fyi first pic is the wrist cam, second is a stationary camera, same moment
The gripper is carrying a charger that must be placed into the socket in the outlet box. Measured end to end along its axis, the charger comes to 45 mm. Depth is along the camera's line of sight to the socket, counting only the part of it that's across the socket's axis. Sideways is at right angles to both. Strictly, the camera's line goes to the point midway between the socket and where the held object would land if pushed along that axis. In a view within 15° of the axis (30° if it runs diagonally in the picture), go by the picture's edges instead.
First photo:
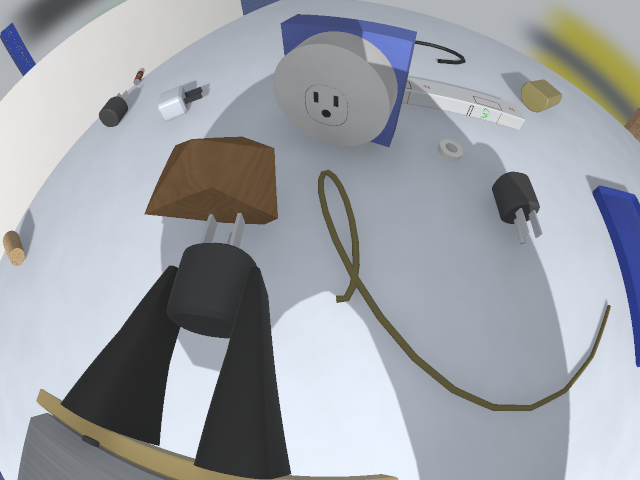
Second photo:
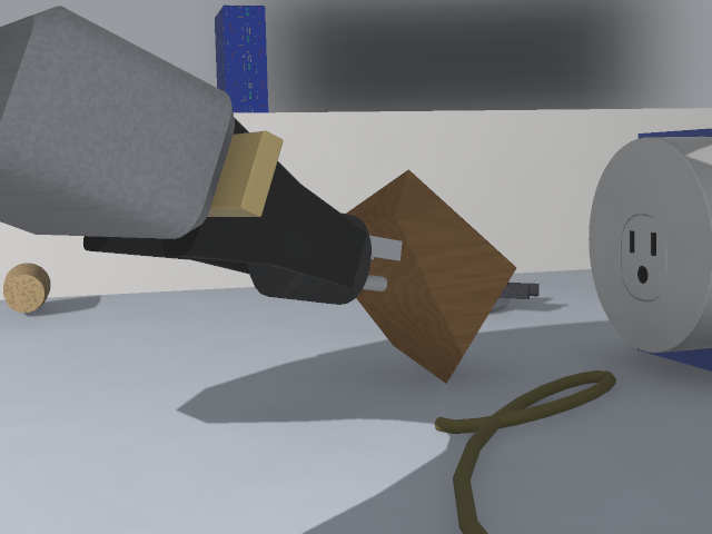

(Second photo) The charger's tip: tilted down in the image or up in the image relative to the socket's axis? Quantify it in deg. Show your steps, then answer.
Tip at (385, 266)
10 mm back along its center line: (362, 262)
If it were straight, that would be at (355, 268)
The difference has a component of 4.8 px up in the image
At about 3.13 px/mm, that's 4.8 / 3.13 = 1.5 mm
Its tail end leans asin(1.5 / 10) = 9° that way, so its tip points down in the image
=> down, 9 degrees
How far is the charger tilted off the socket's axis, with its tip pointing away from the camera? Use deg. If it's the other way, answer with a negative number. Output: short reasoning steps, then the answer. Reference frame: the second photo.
If it were straight, the charger would be seen about 71° from end-on
It's seen about 48° from end-on
Its tail end leans 71 - 48 = 23° towards the camera, so its tip points away from the camera
=> 23
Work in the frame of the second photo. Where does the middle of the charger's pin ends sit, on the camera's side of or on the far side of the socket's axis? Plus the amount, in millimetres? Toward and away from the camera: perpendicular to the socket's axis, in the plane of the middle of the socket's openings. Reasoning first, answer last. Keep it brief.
The second photo: tip at (385, 266), socket at (642, 257)
The first photo: tip at (231, 225), socket at (326, 106)
Let g be the gap along the axis, d the offset away from the second photo's camera, and s the offset downward in the second photo
s ≈ -2.0 mm
In the second photo it looks 80.2 mm out along the axis: 0.83 g + 0.55 d = 80.2
In the first photo it looks -6.1 mm across the axis (right is positive): -0.82 d + 0.57 s = -6.1
Solving: g = 92.6 mm, d = 6.0 mm
=> far side, 6.0 mm
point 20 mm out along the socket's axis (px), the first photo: (312, 124)
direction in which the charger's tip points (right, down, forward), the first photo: [0.01, -0.80, 0.60]
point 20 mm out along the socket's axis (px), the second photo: (591, 260)
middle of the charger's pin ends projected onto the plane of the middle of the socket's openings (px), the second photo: (632, 252)
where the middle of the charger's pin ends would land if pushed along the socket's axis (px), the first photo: (316, 102)
